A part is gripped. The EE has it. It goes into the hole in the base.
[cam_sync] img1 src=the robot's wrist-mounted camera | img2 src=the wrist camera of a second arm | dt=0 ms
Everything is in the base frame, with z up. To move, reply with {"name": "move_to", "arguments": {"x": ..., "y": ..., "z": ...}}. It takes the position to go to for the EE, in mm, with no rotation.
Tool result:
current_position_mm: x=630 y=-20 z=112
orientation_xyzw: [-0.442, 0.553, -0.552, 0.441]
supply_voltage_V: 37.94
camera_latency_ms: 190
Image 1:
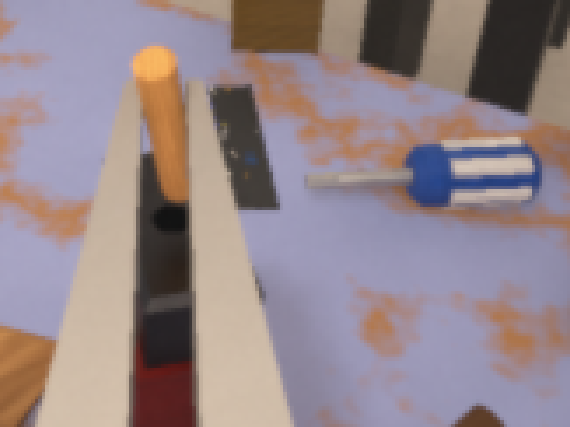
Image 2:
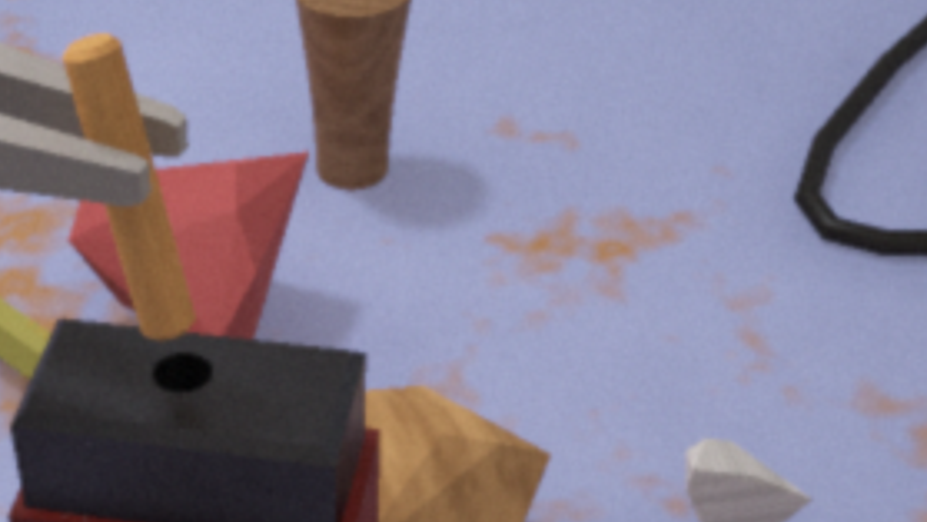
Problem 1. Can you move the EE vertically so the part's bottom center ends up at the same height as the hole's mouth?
{"name": "move_to", "arguments": {"x": 630, "y": -20, "z": 104}}
